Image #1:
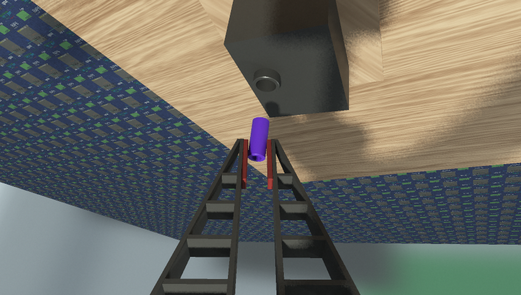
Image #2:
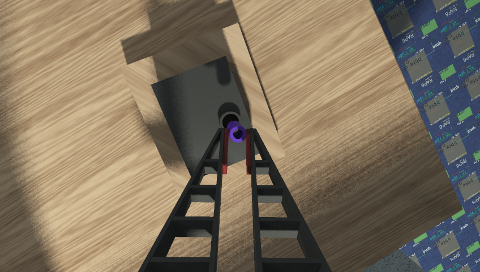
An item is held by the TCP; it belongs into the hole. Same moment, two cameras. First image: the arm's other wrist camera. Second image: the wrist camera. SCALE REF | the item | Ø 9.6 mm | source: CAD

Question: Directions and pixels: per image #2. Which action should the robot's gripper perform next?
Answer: It's lined up and straight, so guide it straight in.
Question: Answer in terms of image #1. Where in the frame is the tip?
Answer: [261, 121]
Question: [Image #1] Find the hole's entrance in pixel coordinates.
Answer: [265, 85]
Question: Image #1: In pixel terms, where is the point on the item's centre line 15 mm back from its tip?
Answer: [257, 145]
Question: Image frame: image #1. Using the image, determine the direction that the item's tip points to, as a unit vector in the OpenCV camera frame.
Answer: [0.11, -0.89, 0.44]
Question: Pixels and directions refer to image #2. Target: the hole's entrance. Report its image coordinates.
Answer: [230, 122]
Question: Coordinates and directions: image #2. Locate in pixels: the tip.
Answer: [234, 128]
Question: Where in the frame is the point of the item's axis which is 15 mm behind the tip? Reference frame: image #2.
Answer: [236, 131]
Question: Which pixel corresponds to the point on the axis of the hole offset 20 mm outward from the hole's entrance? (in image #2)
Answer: [233, 126]
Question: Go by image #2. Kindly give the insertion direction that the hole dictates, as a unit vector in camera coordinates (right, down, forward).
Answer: [-0.12, -0.18, 0.98]
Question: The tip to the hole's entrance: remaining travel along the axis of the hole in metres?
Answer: 0.0250 m
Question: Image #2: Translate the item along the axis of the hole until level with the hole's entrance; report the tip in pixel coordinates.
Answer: [230, 122]
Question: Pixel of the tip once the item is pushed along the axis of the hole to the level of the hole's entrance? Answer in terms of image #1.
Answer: [265, 85]
